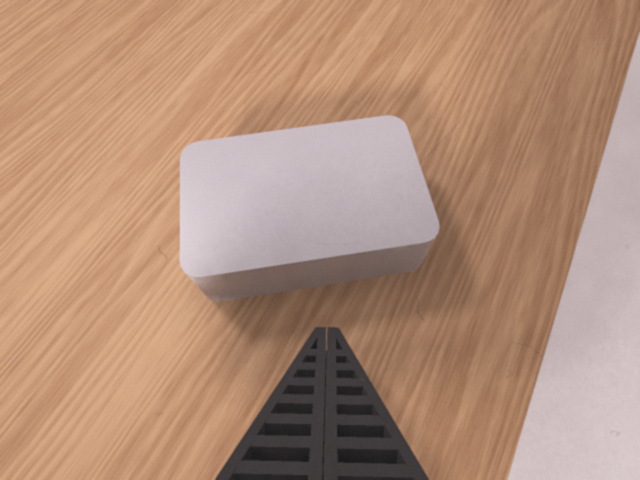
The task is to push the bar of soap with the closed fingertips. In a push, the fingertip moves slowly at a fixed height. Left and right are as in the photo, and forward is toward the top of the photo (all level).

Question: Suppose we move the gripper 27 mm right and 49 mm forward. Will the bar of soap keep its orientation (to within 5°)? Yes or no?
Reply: No
